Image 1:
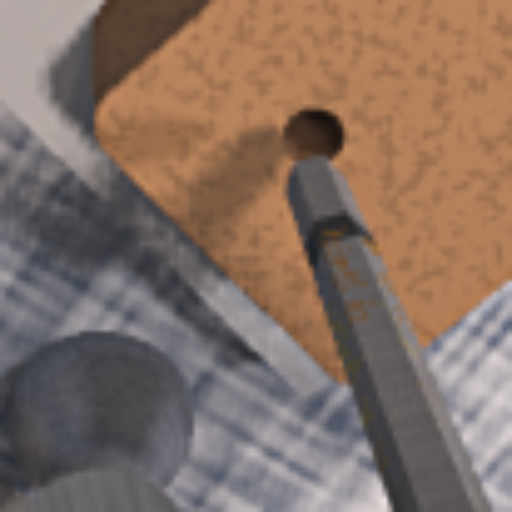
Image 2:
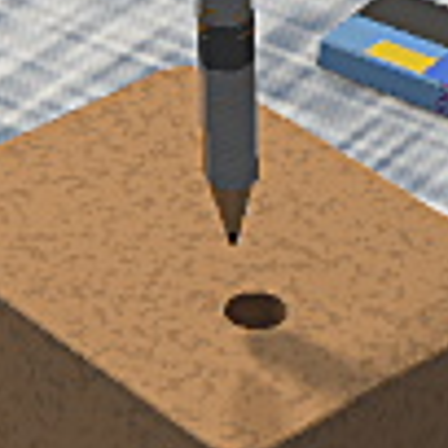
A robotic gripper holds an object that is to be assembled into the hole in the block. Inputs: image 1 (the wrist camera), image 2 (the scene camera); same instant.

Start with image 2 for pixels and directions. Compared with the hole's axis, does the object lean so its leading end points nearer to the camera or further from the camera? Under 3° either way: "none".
none
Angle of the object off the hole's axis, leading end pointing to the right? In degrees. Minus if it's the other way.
3
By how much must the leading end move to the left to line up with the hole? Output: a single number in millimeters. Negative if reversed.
-3.2
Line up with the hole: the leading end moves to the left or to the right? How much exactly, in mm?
right, 3.2 mm
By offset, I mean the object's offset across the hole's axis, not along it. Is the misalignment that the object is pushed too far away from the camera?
No
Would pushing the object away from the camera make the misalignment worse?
No
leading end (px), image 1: (302, 152)
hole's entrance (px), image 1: (313, 137)
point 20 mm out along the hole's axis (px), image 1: (336, 202)
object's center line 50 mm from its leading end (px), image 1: (375, 340)
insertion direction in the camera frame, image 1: [0.00, -0.33, 0.94]
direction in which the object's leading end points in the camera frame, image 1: [-0.01, -0.28, 0.96]
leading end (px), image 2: (233, 244)
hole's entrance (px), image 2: (256, 310)
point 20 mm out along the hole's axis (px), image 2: (260, 180)
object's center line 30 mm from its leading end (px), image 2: (225, 39)
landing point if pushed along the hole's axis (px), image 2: (230, 324)
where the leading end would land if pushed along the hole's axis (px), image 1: (290, 114)
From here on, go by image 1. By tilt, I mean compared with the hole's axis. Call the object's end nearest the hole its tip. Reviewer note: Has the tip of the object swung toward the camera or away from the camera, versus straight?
The tip has swung 3° away from the camera.
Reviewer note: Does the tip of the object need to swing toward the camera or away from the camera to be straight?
The tip needs to swing 3° toward the camera.
